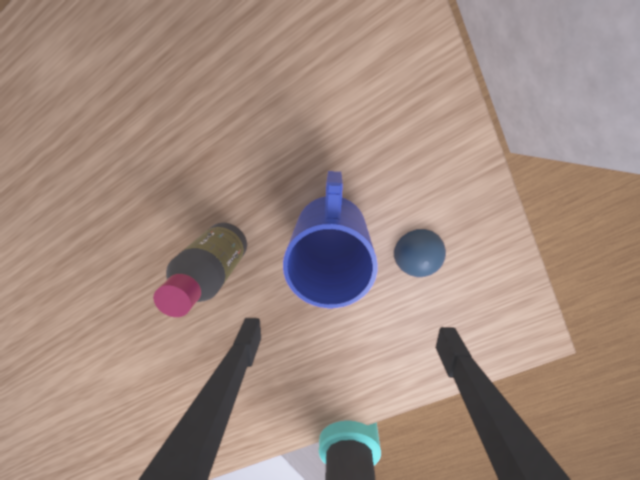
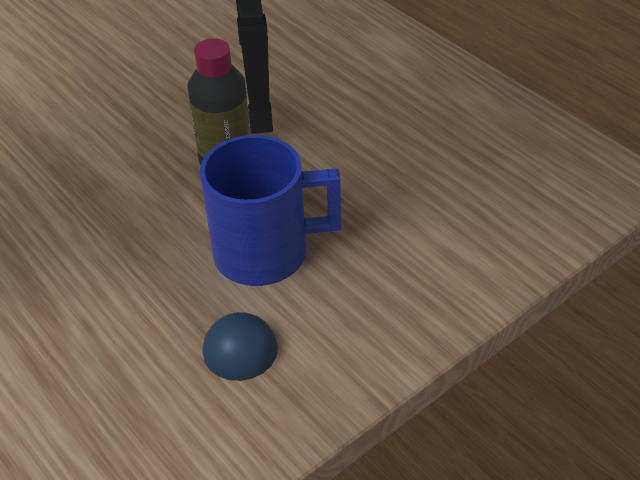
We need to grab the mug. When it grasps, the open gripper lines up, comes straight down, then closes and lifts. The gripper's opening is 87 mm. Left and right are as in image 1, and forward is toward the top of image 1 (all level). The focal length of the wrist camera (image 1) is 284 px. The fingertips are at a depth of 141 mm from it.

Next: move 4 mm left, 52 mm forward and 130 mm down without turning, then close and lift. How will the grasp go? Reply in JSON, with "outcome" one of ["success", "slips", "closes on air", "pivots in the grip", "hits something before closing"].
{"outcome": "success"}

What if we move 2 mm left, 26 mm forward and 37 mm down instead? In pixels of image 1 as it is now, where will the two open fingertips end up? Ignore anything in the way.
[269, 251] and [419, 257]

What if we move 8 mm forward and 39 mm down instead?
[275, 276] and [417, 281]
